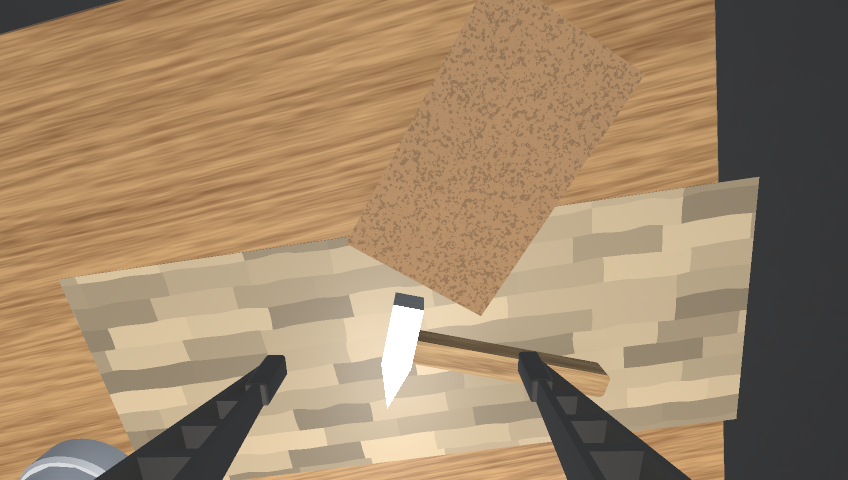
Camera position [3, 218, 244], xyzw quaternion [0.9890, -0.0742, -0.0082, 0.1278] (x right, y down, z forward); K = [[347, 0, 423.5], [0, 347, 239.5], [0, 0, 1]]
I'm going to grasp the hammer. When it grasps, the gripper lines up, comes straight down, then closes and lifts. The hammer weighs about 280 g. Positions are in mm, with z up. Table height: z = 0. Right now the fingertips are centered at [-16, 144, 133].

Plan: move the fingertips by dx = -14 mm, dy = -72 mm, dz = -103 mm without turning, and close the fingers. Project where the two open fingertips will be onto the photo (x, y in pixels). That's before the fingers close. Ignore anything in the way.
[348, 368] and [467, 367]

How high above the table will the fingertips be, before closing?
31 mm

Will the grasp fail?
Yes.

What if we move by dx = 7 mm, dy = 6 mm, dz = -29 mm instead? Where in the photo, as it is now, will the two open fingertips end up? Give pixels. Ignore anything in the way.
[324, 311] and [514, 309]

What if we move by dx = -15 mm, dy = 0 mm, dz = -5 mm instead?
[254, 361] and [475, 358]
